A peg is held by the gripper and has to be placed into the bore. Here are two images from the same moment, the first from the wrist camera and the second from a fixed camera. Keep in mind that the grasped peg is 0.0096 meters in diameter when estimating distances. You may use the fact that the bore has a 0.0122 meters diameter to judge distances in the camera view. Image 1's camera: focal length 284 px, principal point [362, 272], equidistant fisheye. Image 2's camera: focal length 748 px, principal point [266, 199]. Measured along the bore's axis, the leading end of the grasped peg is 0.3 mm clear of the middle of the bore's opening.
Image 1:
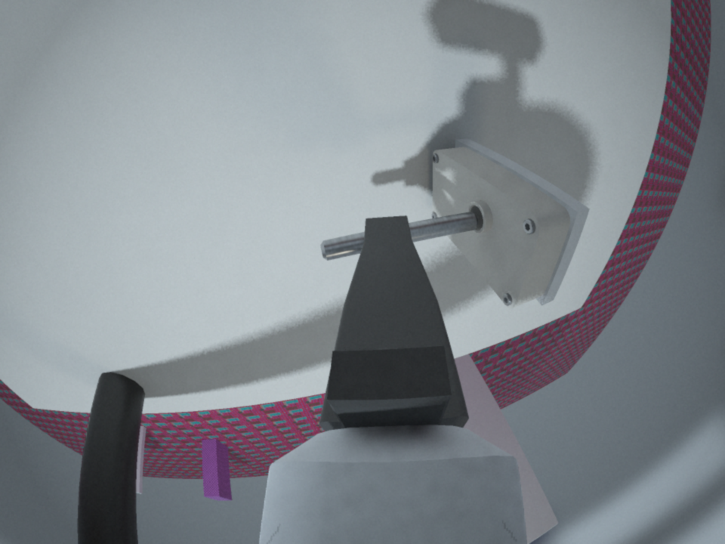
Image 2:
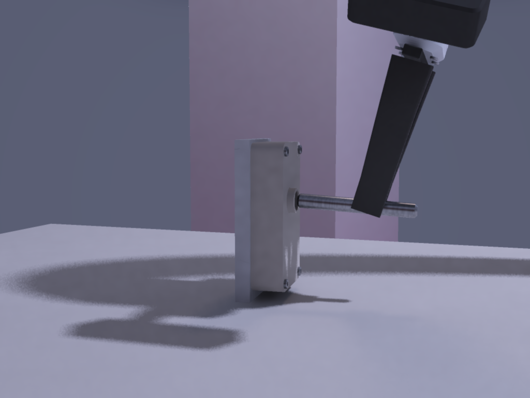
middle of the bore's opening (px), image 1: [475, 217]
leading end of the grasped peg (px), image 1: [474, 220]
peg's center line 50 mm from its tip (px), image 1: [380, 238]
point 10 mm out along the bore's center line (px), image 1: [459, 221]
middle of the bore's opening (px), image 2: [296, 200]
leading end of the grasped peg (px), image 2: [297, 200]
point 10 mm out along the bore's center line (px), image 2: [311, 200]
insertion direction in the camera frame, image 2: [-0.97, -0.02, 0.24]
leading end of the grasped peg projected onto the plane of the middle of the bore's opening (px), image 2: [297, 200]
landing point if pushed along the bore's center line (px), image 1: [475, 220]
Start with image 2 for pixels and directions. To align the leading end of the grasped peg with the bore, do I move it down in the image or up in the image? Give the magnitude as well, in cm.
0.0 cm
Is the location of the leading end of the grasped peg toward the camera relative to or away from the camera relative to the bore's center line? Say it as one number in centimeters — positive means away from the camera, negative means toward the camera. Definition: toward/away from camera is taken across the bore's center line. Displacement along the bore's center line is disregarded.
0.1
